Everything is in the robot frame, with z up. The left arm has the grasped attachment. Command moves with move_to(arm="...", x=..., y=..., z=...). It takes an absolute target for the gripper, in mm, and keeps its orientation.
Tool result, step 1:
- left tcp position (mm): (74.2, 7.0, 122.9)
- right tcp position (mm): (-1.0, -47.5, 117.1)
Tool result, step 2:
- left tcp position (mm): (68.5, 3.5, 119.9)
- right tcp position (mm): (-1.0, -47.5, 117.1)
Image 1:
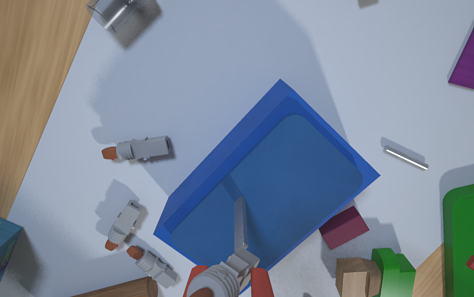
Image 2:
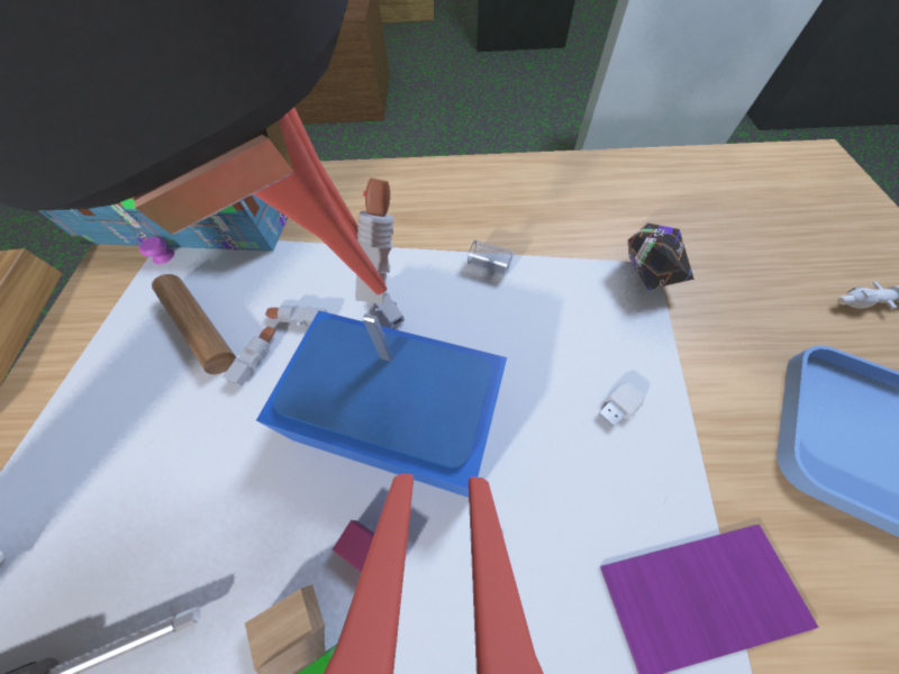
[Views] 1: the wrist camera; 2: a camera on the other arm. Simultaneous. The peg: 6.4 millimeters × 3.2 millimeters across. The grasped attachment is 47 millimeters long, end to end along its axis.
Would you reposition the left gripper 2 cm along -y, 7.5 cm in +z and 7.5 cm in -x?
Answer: move_to(arm="left", x=-6.5, y=-16.5, z=194.9)

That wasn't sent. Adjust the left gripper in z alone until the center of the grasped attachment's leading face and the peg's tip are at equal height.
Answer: move_to(arm="left", x=68.5, y=3.5, z=105.9)
